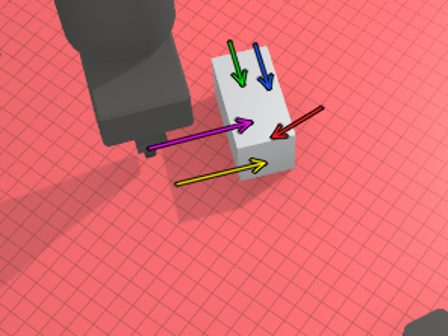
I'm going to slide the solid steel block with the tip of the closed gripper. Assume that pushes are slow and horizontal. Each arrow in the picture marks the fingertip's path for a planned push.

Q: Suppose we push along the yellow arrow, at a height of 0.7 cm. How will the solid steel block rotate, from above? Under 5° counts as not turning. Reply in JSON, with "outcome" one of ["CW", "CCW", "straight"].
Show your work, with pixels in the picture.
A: The push goes from (176, 184) to (264, 163).
In the picture, it goes mostly right.
The center of mass is at (253, 113). Projected to the push's height, it's at (254, 124).
The push's line passes below the center of mass.
Pushing right, below the center of mass, turns it counterclockwise.
Answer: {"outcome": "CCW"}
